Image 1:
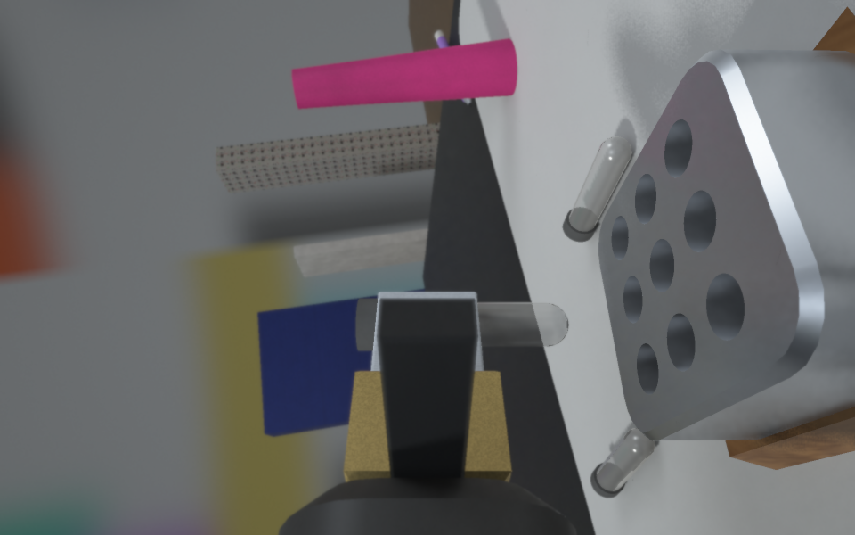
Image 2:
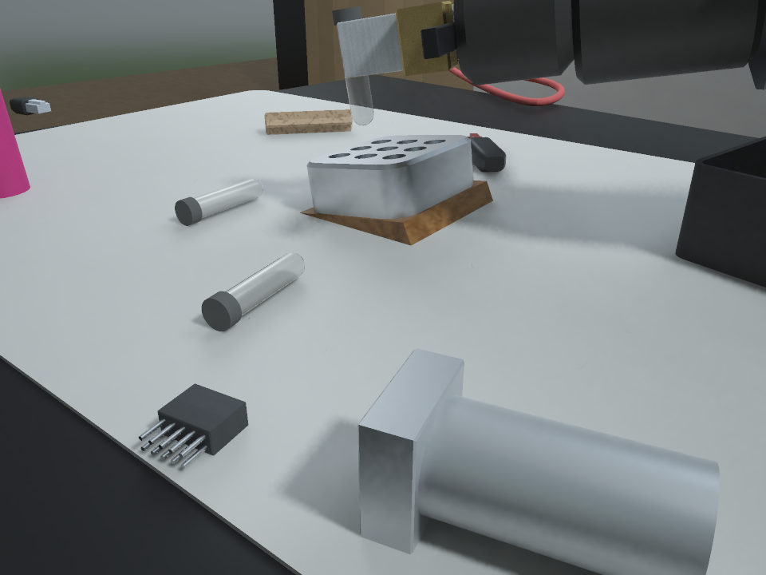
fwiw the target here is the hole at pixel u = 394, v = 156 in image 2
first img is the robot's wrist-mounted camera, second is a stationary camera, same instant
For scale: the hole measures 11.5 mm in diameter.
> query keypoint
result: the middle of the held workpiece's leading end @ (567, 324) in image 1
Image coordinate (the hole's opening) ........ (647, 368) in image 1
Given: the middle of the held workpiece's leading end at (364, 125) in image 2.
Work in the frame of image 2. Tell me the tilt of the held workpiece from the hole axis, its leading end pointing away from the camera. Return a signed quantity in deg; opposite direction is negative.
1
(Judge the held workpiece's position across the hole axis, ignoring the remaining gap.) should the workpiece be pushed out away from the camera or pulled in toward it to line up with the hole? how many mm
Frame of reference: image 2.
pulled in toward the camera, 4.8 mm
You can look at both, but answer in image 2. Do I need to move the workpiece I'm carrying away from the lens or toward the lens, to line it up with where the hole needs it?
I need to move it toward the lens.
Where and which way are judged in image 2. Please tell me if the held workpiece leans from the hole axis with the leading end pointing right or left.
Right
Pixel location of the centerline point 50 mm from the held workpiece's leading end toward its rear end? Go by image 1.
(363, 324)
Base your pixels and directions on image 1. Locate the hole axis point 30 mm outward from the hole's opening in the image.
(516, 369)
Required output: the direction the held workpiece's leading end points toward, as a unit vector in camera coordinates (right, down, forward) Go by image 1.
[1.00, 0.00, 0.00]
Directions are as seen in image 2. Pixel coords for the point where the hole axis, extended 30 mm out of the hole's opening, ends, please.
(386, 91)
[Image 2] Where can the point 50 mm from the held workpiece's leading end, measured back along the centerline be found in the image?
(346, 11)
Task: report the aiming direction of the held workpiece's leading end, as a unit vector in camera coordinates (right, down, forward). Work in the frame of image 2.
[0.15, 0.91, 0.38]
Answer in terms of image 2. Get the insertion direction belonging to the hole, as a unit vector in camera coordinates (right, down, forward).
[0.12, 0.92, 0.37]
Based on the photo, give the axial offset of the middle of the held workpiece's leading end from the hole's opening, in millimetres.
15.6 mm
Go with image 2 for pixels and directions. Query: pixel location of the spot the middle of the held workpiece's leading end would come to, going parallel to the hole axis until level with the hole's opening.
(368, 158)
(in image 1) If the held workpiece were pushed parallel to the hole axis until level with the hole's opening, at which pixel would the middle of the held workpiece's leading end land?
(630, 324)
